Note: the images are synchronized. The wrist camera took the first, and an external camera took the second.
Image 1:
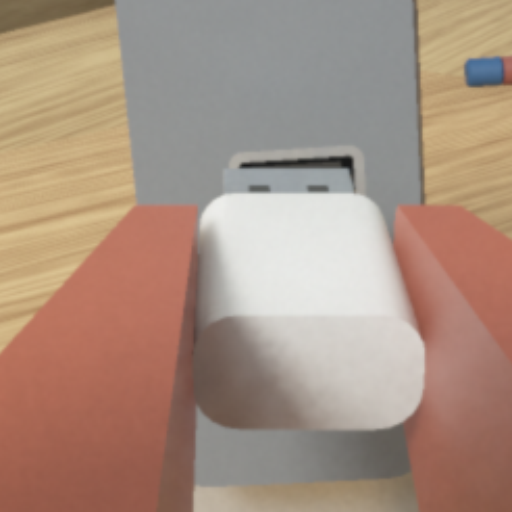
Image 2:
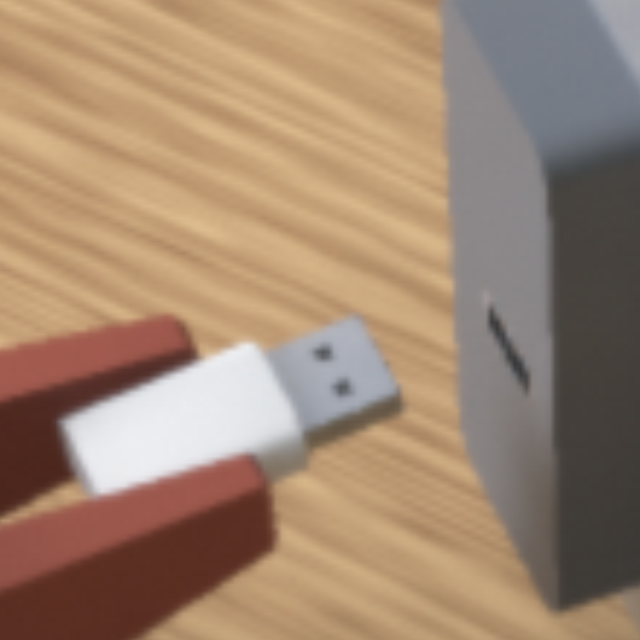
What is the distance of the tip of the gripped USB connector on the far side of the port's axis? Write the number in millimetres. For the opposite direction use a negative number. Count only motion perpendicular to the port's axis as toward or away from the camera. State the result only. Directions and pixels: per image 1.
-3.4
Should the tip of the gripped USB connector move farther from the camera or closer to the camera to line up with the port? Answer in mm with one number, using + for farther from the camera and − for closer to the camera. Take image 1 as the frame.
3.4
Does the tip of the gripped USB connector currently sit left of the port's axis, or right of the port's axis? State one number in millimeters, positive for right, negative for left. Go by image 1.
-1.2
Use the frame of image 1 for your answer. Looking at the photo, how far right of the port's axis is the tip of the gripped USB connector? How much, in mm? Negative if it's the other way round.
-1.2
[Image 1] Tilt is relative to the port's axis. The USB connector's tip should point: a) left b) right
b
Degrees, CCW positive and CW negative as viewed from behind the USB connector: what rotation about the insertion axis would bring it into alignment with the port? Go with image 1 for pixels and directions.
5°
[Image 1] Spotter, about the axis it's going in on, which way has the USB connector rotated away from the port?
Clockwise
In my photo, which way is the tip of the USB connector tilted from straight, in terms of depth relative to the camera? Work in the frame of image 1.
Toward the camera
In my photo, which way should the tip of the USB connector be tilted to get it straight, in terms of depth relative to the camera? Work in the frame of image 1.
Away from the camera
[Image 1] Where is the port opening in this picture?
(297, 180)
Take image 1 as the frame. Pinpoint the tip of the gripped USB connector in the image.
(285, 189)
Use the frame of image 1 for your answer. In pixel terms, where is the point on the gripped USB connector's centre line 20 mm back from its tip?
(296, 278)
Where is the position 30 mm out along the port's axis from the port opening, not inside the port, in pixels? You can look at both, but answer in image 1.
(300, 278)
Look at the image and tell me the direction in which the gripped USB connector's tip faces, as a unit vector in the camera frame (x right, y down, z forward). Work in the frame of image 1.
[0.00, -0.34, 0.94]
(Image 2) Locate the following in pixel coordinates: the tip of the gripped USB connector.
(381, 362)
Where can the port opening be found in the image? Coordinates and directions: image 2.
(509, 349)
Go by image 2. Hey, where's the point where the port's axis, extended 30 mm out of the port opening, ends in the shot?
(257, 430)
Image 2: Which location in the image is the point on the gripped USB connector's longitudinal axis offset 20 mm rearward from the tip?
(215, 431)
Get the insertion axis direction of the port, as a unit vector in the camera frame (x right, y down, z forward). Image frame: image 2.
[0.90, -0.30, 0.33]
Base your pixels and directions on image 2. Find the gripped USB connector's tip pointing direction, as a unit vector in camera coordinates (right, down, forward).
[0.88, -0.38, 0.29]
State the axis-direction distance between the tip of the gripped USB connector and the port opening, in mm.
14.8
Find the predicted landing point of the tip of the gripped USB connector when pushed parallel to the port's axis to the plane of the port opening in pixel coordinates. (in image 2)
(504, 323)
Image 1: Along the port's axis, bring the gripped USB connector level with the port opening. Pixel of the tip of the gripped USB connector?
(285, 150)
